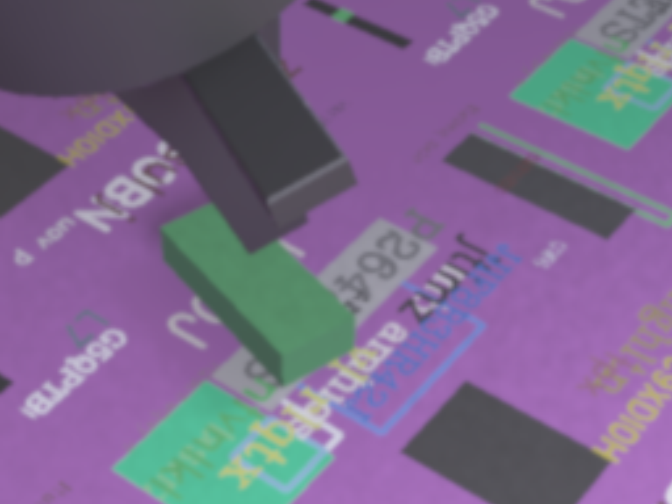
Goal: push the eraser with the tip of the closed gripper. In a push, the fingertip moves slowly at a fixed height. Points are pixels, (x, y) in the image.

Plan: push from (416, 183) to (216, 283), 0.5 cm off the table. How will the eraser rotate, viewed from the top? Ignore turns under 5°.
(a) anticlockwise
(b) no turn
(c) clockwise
a
